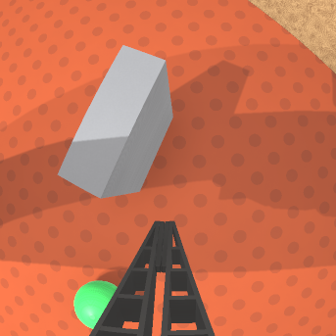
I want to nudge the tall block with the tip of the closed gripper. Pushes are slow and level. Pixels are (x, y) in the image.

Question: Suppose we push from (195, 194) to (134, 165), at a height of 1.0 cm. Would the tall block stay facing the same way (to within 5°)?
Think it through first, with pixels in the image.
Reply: In the image, it goes mostly left.
The center of mass is at (132, 137). Projected to the push's height, it's at (142, 146).
The push's line passes below the center of mass.
Pushing left, below the center of mass, turns it clockwise.
Answer: No
